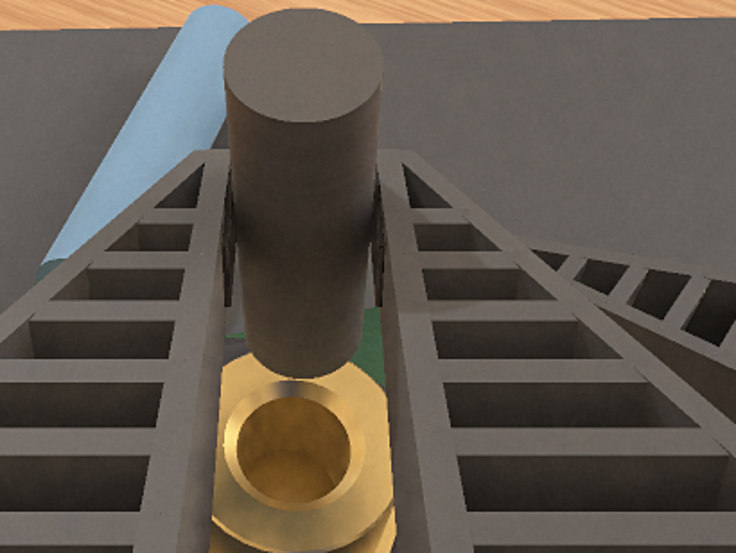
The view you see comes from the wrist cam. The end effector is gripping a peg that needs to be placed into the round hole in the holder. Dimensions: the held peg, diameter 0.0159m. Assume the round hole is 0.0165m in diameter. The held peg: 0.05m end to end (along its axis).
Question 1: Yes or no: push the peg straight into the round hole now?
No. Swing the peg's back end 5 degrees right, pivoting on its tip. Move the peg 1.6 mm right and 8.6 mm toward the camera. Then push it straight in.

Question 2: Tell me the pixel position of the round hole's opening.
(294, 443)

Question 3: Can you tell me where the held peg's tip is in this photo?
(303, 326)

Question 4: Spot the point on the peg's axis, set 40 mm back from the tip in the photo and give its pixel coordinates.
(303, 129)

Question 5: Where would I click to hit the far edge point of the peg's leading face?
(311, 278)

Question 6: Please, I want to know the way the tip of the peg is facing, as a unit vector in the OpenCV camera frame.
[0.00, 0.61, 0.79]

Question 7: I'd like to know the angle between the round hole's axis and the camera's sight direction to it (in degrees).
26 degrees

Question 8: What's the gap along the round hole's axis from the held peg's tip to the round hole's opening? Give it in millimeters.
17.3 mm

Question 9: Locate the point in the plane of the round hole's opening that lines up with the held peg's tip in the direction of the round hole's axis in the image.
(293, 387)
